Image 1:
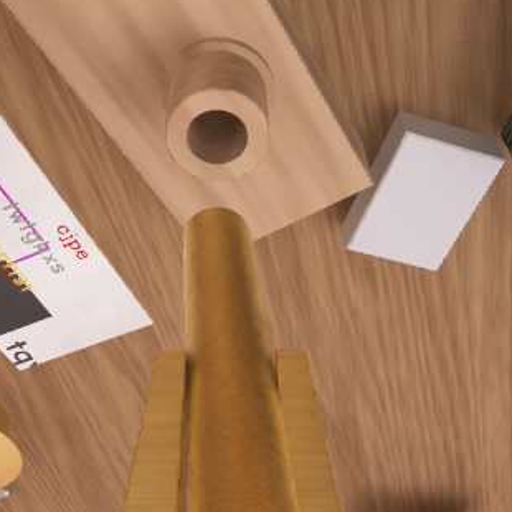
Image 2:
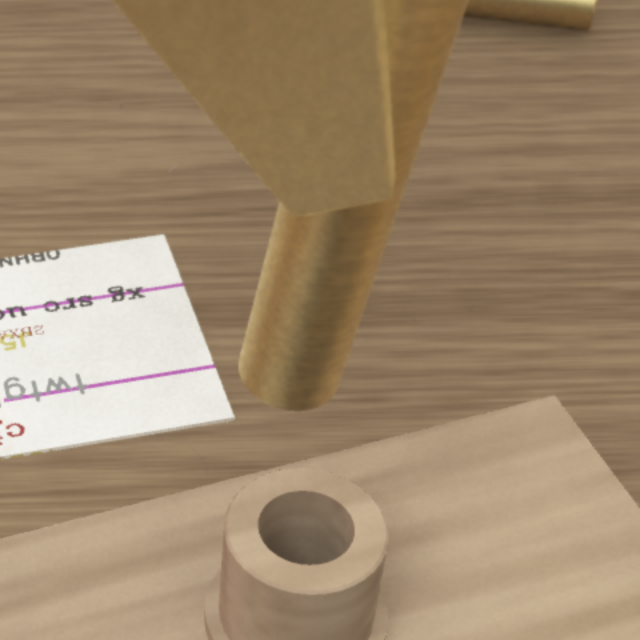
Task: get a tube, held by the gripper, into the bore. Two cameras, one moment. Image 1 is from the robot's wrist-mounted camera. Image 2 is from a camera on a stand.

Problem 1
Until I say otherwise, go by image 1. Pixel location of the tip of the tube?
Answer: (216, 237)

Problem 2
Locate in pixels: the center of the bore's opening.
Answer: (217, 137)

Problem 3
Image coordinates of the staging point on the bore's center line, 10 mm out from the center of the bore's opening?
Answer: (216, 162)

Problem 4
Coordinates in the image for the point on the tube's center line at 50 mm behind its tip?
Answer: (235, 422)

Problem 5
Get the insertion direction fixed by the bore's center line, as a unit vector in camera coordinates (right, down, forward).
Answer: [0.00, -0.65, 0.76]

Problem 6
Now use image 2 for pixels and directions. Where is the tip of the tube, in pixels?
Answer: (289, 371)

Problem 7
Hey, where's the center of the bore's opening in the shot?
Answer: (306, 527)

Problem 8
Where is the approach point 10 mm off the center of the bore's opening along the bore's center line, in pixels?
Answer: (312, 478)

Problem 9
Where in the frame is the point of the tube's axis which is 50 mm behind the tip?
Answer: (384, 47)

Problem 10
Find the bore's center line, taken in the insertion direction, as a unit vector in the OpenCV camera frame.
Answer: [0.01, 0.71, 0.71]

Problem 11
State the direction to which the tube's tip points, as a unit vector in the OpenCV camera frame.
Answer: [-0.10, 0.64, 0.77]

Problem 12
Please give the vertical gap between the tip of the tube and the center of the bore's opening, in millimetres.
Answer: 29.1 mm

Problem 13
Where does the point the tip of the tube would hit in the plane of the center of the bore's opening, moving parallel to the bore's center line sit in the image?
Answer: (274, 523)

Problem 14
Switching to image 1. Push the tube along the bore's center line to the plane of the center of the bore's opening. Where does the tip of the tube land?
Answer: (218, 155)

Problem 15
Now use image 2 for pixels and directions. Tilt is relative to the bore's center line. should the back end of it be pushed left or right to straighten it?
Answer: left

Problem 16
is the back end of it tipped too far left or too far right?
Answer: right

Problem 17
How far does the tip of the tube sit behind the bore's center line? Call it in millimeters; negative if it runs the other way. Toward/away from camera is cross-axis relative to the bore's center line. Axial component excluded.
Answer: 0.0

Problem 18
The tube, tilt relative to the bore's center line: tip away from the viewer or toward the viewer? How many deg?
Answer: Away, 4°

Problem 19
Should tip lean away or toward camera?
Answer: toward

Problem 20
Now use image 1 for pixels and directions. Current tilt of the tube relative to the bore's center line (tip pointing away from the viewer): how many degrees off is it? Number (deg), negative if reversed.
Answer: +8

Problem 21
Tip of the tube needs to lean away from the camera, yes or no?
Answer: No
